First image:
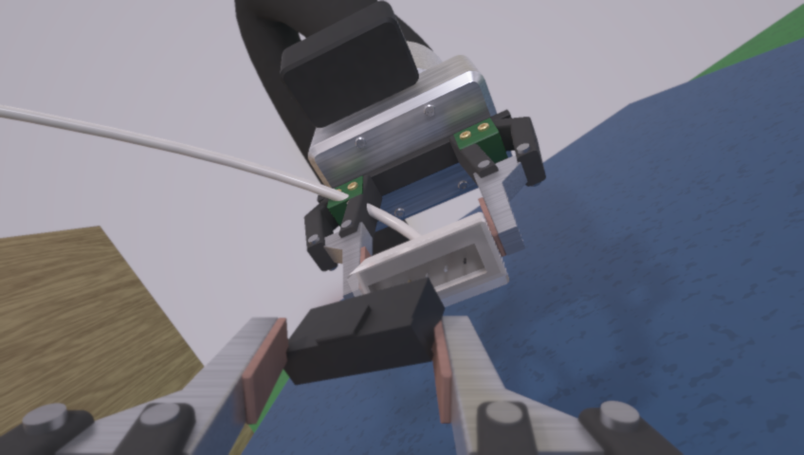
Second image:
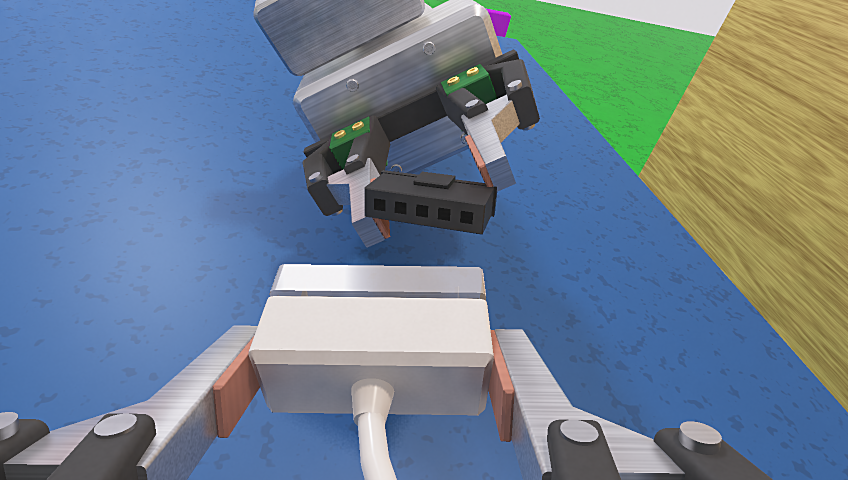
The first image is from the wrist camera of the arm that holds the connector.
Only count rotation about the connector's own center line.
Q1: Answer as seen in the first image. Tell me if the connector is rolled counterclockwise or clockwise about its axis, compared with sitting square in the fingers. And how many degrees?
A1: 27.7° counterclockwise
